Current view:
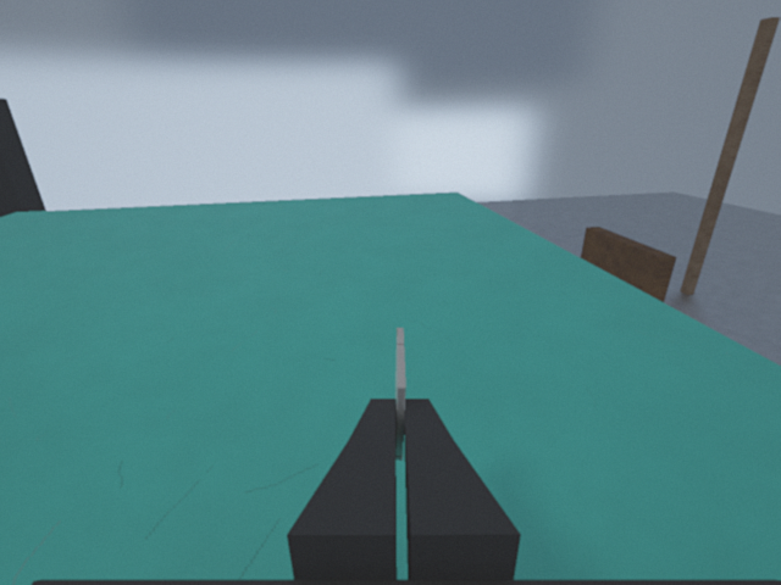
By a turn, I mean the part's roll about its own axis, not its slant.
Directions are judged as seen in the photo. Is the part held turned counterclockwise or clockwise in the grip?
Clockwise
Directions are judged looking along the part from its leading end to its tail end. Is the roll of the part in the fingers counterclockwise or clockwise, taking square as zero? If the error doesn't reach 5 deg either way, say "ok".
ok
